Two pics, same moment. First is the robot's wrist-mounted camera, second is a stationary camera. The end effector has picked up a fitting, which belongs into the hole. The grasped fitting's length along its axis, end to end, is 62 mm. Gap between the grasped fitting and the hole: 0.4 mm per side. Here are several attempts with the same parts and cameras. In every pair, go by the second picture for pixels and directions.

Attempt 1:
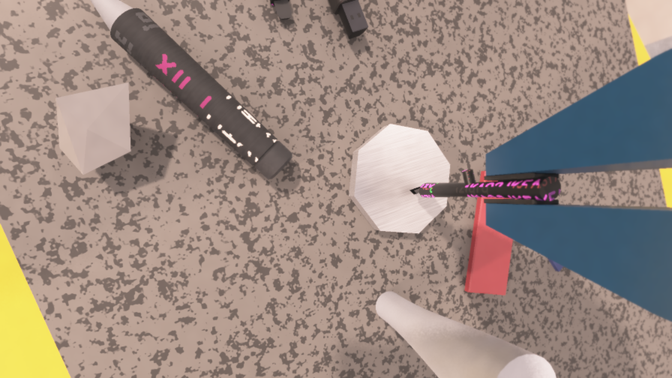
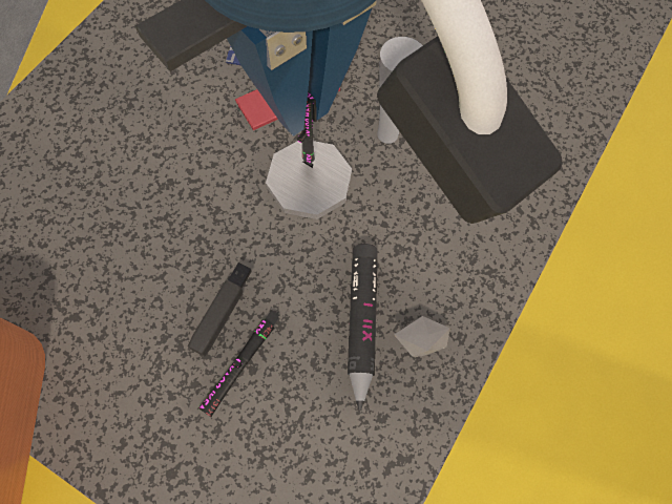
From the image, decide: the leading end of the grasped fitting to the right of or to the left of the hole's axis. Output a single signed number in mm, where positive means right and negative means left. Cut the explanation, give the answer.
0.0

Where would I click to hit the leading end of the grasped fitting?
(308, 163)

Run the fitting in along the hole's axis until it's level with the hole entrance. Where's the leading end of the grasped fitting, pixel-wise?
(308, 163)

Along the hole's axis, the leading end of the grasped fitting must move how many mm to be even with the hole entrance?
0.2 mm

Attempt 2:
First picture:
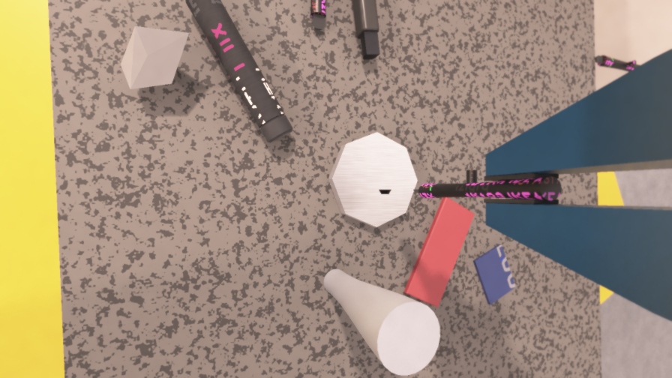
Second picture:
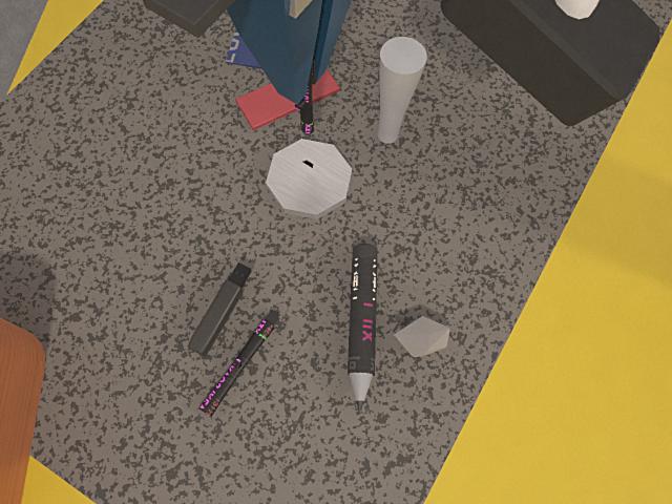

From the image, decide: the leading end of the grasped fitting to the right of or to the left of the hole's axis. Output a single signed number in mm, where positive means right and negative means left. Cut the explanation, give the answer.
0.0

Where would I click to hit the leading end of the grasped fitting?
(307, 135)

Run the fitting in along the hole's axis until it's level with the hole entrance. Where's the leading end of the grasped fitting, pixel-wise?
(308, 163)

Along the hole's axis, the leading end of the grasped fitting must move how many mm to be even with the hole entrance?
30.0 mm
